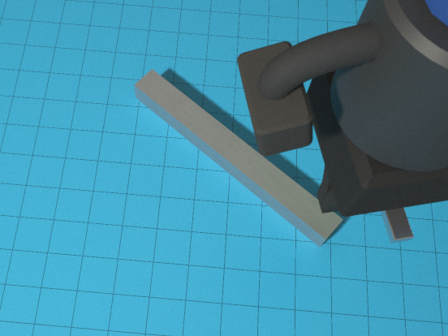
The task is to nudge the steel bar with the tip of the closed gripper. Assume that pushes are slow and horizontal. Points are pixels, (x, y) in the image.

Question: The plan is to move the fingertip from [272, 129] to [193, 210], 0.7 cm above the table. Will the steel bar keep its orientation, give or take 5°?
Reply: No
